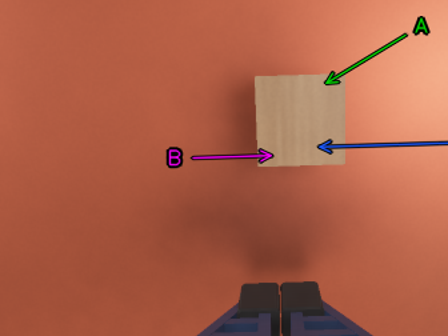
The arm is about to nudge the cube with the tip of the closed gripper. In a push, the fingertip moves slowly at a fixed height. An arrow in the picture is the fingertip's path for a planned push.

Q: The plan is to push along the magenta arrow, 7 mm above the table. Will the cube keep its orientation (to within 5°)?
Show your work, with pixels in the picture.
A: The push goes from [192, 157] to [271, 155].
In the picture, it goes mostly right.
The center of mass is at [298, 119].
The push's line passes below the center of mass.
Pushing right, below the center of mass, turns it counterclockwise.
Answer: No.
